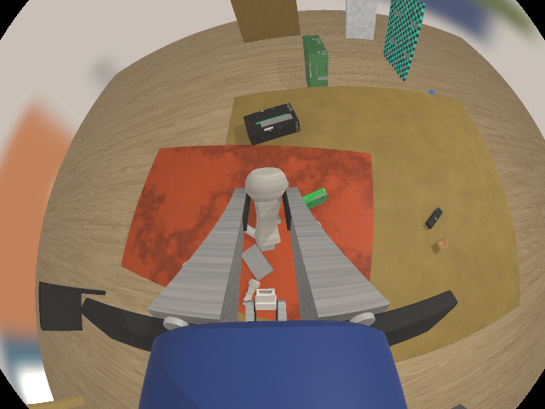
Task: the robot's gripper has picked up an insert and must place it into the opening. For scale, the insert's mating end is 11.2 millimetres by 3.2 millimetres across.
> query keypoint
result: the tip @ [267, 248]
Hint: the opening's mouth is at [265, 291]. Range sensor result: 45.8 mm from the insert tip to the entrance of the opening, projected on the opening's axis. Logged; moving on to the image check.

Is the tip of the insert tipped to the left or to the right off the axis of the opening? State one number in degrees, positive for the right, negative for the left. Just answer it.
0

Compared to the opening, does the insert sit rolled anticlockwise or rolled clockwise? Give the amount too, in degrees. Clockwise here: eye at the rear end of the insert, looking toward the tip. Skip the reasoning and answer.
anticlockwise, 12 degrees

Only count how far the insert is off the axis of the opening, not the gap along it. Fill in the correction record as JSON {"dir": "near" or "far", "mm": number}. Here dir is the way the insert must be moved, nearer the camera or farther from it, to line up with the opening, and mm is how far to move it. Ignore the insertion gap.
{"dir": "near", "mm": 4}

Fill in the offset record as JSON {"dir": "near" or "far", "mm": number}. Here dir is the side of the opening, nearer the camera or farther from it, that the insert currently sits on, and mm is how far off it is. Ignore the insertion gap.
{"dir": "far", "mm": 4}

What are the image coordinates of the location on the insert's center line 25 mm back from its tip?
[266, 218]

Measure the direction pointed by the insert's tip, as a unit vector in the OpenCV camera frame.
[0.00, 0.85, 0.52]

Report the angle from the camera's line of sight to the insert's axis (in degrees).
46 degrees

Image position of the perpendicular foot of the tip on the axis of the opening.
[264, 252]

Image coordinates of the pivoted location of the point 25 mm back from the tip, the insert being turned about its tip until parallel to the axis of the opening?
[267, 218]

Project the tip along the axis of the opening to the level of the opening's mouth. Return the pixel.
[267, 288]
